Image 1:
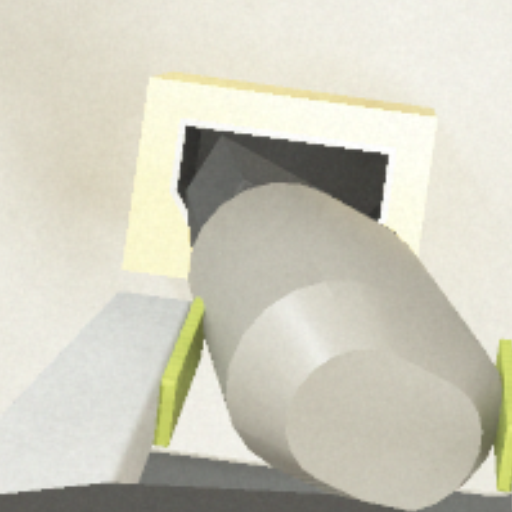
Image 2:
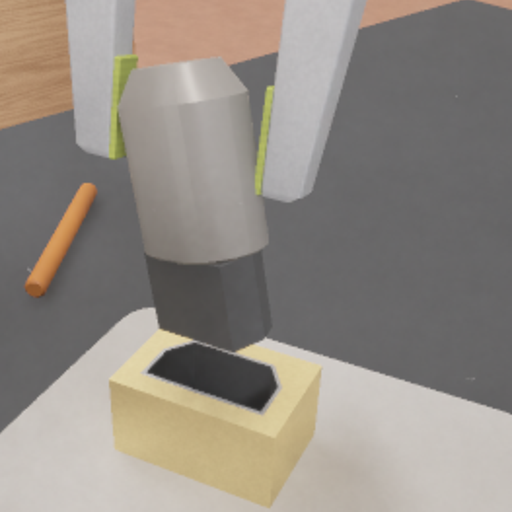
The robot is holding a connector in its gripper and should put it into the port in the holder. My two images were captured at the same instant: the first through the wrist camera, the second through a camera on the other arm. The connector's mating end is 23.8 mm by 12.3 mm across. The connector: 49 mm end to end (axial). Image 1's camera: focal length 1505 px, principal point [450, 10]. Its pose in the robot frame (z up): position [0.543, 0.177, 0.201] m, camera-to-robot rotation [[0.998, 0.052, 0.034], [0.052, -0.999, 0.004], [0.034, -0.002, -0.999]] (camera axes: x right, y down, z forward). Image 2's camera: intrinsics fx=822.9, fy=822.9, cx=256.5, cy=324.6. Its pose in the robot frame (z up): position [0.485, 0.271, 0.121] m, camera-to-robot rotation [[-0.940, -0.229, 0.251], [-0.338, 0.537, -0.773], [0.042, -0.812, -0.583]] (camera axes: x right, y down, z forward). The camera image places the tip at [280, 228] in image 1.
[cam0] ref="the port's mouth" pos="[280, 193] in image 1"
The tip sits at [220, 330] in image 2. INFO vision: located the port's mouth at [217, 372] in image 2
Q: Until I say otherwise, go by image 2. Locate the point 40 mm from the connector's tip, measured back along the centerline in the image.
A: [184, 117]
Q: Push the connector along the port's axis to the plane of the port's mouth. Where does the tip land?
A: [219, 362]
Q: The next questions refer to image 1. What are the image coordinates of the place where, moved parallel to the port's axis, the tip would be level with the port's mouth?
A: [285, 219]
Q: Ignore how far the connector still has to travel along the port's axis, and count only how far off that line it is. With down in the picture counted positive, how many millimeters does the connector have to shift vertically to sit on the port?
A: -3.1 mm
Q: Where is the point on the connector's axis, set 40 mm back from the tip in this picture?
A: [360, 383]
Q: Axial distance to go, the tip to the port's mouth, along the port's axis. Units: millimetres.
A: 7.8 mm
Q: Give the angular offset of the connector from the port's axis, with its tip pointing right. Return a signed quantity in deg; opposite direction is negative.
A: -15
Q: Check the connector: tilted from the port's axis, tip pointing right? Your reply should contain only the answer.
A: no
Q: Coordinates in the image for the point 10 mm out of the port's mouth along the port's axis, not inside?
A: [273, 204]
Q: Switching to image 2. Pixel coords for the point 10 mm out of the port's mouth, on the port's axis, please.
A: [218, 330]
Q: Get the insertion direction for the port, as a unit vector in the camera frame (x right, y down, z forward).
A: [-0.04, 0.81, 0.58]
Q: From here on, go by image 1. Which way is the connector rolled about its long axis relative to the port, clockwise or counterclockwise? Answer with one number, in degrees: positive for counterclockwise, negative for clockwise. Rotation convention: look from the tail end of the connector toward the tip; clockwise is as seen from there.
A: -24
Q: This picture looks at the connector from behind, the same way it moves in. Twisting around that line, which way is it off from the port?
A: Clockwise.
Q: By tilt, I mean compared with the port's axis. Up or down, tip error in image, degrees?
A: Up 12°
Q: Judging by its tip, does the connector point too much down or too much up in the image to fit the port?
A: up
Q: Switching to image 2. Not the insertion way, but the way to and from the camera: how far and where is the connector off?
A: 3.1 mm too far from the camera
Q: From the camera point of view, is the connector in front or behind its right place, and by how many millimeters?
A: Behind, 3.1 mm
